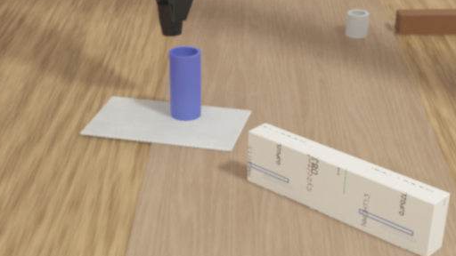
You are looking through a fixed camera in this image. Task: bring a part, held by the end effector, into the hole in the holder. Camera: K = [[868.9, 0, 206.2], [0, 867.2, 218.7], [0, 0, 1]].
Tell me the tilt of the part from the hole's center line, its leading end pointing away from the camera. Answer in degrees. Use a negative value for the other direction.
-5
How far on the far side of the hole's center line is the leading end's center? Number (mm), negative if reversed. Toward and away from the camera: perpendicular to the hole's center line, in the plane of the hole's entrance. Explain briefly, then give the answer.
Leading end at (172, 33), hole at (185, 51)
Gap along the axis ≈ 4.5 mm
Pushed straight in, it lands at (172, 39)
Its miss has a component of 12.5 px farther from the camera
Scale that way ≈ 0.46 px/mm
Offset = 12.5 / 0.46 = 27.2 mm
So: +27.2
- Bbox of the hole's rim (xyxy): [172, 47, 197, 56]
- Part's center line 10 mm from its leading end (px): (171, 21)
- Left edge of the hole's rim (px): (172, 52)
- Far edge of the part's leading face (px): (172, 31)
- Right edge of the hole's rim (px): (198, 51)
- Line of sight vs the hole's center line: 70°
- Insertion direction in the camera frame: [0.00, 0.85, 0.52]
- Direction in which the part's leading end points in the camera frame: [0.04, 0.89, 0.45]
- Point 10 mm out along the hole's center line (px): (184, 38)
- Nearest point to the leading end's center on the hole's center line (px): (184, 46)
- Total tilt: 5°
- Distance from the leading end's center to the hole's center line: 28.8 mm
